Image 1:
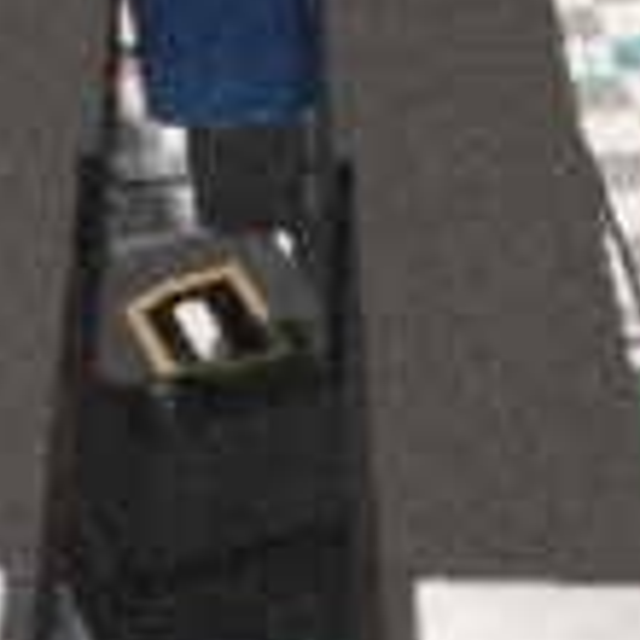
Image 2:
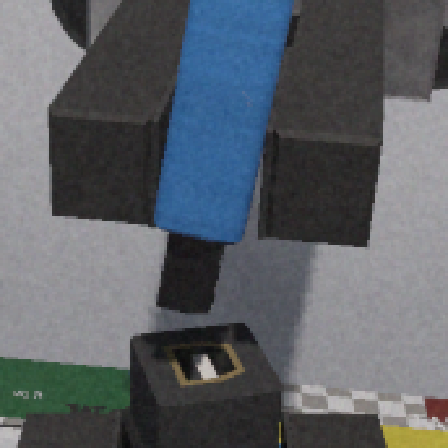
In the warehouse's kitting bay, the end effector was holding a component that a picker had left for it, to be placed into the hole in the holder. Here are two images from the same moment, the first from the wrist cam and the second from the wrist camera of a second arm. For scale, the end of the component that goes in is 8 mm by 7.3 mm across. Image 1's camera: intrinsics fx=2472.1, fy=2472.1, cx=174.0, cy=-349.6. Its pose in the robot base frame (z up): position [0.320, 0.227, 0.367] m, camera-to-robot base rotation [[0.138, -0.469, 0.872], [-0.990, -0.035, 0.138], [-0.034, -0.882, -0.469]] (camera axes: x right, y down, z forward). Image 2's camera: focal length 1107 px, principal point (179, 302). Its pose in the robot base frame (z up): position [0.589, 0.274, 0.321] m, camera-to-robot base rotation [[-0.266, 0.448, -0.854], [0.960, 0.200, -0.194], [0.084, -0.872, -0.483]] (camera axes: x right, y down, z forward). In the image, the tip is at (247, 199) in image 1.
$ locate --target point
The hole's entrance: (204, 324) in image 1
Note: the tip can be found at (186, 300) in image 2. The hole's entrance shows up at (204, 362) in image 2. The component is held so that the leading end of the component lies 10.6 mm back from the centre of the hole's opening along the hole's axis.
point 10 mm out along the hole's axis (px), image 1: (208, 216)
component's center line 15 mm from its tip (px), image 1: (226, 37)
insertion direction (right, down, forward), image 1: [-0.02, 0.90, 0.44]
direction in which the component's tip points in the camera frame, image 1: [0.11, 0.86, 0.50]
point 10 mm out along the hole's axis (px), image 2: (207, 301)
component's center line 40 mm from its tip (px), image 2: (241, 12)
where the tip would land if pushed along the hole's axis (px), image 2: (184, 364)
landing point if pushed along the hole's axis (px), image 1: (241, 314)
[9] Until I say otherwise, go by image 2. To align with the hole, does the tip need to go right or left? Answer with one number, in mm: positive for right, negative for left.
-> 2.9
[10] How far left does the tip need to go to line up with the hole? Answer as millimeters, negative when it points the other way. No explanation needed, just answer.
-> -2.9
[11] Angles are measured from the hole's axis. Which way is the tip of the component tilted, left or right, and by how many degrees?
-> Left, 8 degrees
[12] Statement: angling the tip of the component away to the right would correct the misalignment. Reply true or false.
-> true
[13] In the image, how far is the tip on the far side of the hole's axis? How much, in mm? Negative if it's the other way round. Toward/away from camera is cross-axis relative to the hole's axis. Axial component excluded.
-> -0.9
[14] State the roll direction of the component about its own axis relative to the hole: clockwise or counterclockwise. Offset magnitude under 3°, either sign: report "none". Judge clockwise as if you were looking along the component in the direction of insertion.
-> clockwise
